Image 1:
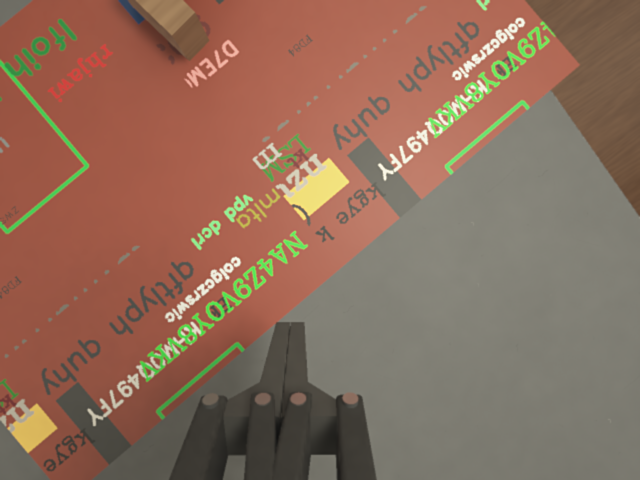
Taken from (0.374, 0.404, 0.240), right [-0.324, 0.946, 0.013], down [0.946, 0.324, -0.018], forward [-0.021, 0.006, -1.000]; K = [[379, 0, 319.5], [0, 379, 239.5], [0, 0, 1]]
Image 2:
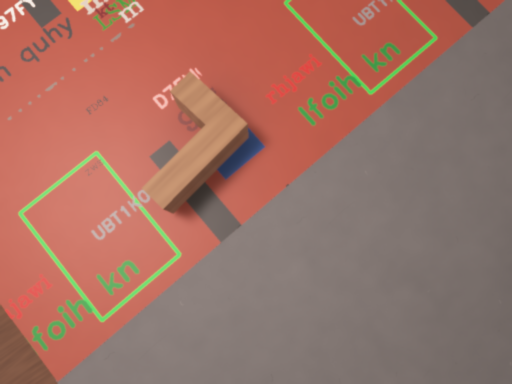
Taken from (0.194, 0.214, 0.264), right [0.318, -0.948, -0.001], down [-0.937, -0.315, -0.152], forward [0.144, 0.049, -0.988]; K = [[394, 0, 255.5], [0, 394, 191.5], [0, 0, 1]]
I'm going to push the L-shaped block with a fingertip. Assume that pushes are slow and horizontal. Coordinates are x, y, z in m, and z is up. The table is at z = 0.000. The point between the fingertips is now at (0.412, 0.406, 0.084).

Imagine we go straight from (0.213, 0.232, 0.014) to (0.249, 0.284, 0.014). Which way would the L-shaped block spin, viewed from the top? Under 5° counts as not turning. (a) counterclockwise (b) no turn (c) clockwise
c
